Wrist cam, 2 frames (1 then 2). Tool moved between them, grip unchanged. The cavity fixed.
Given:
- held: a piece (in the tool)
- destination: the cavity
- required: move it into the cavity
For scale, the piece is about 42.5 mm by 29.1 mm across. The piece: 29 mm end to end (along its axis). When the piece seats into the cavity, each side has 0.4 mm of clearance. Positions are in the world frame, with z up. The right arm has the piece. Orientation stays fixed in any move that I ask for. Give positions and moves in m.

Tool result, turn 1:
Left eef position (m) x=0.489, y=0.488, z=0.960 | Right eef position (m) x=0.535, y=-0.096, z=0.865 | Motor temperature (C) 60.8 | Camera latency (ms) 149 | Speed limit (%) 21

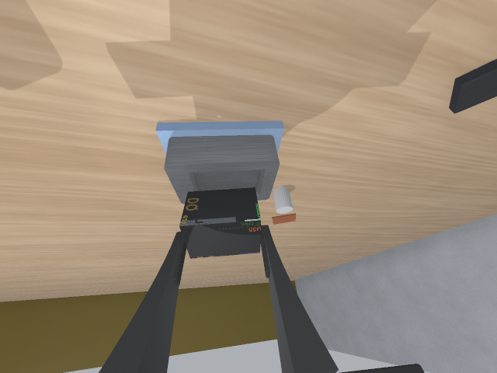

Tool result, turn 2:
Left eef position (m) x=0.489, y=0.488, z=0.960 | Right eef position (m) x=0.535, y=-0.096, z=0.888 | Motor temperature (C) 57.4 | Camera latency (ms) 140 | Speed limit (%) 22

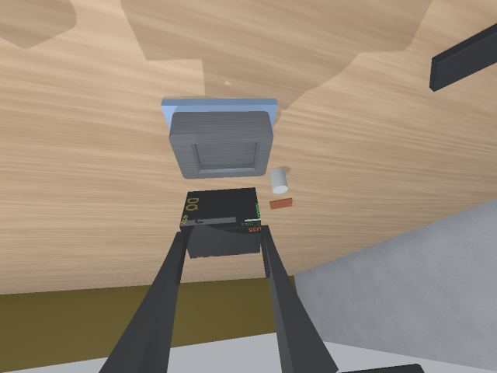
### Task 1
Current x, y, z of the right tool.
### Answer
x=0.535, y=-0.096, z=0.888
